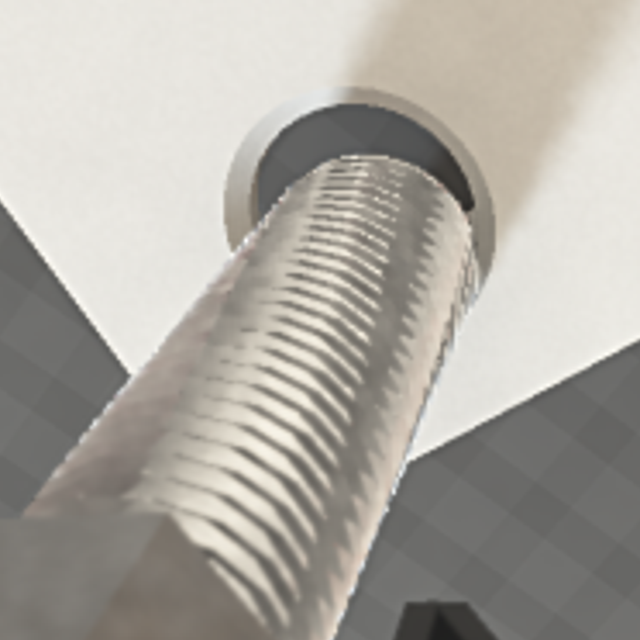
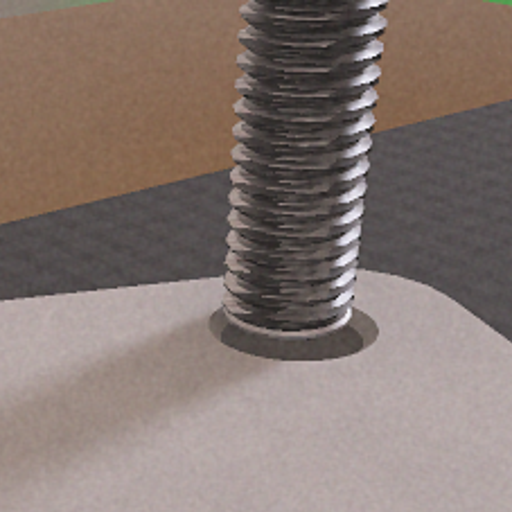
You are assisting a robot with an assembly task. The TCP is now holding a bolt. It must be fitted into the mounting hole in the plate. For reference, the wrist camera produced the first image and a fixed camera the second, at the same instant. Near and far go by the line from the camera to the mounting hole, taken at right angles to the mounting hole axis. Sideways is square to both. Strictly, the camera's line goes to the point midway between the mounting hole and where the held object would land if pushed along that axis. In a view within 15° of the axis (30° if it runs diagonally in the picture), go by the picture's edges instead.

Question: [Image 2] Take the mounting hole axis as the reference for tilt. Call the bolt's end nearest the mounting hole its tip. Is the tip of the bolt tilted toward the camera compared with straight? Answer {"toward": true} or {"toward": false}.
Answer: {"toward": false}
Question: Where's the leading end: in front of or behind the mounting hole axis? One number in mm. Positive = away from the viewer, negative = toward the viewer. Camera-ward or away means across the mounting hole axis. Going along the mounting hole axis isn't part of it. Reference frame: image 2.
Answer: 2.9
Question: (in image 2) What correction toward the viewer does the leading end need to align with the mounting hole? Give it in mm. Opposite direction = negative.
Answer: 2.9
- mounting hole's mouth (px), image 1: [360, 224]
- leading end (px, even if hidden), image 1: [376, 255]
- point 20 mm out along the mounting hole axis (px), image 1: [318, 297]
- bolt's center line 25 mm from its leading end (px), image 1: [324, 342]
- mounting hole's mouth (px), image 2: [292, 326]
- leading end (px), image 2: [286, 315]
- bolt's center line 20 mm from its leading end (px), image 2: [297, 187]
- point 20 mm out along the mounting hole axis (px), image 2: [305, 195]
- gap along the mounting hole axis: 0.5 mm
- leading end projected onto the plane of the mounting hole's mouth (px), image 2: [285, 318]
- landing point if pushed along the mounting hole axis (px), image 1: [377, 254]
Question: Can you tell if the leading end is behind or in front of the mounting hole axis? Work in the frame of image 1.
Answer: behind
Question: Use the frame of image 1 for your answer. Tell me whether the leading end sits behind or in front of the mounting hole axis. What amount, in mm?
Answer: 1.7 mm behind
